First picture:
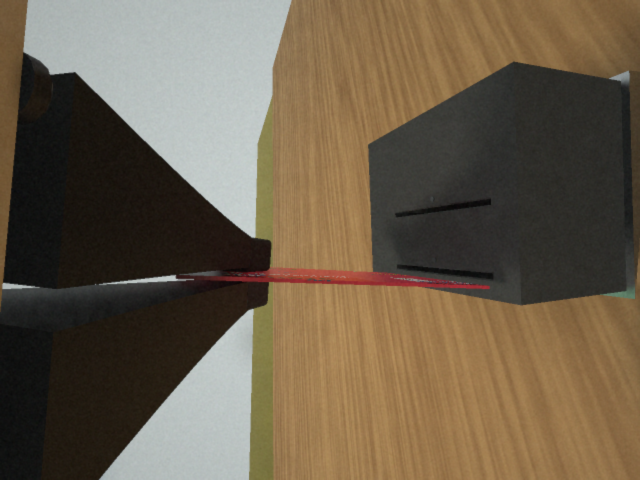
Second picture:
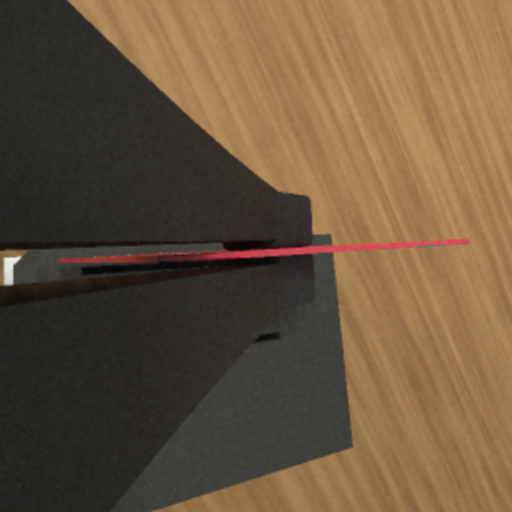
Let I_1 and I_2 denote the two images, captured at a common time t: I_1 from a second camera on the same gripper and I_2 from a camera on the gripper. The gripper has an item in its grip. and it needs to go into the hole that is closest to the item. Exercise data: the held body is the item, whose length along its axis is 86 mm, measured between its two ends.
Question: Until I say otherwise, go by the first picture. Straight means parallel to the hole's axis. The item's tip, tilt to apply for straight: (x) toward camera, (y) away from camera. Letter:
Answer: x
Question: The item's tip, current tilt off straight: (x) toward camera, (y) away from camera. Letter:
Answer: y
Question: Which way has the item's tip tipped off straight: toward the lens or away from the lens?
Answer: Away from the lens, by 2.8°.
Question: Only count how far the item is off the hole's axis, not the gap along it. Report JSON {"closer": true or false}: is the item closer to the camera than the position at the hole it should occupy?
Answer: {"closer": true}
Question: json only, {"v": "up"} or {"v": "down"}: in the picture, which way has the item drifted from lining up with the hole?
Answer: {"v": "down"}
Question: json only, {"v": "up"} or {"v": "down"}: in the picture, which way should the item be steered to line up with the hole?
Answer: {"v": "up"}
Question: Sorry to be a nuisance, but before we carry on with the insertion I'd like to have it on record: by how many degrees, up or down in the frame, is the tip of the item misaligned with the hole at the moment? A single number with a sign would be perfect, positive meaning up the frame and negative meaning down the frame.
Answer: -6.1°
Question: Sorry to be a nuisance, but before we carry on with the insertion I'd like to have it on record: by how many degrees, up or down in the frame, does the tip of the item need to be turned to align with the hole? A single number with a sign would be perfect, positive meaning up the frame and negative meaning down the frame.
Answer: +6.1°
